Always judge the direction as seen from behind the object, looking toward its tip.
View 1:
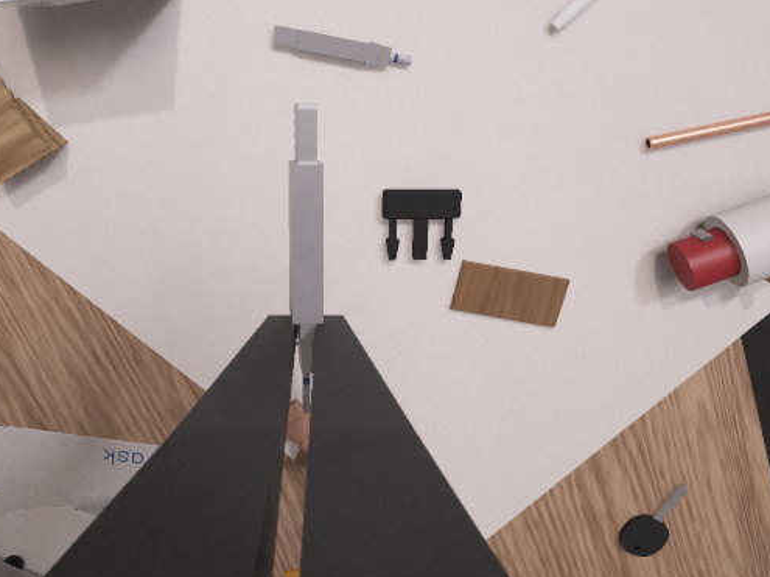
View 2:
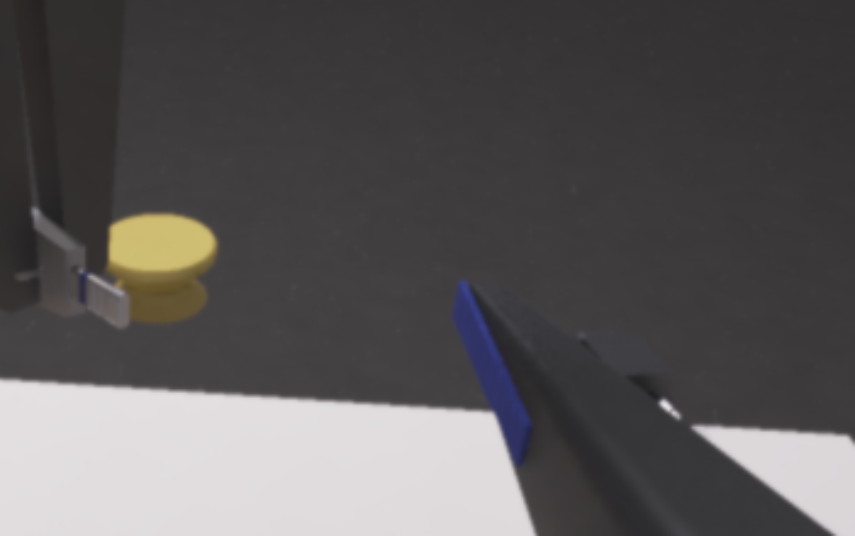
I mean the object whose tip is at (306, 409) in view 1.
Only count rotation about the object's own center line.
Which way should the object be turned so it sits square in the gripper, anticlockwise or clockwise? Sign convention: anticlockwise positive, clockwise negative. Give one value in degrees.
-7
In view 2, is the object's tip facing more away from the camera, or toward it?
Toward
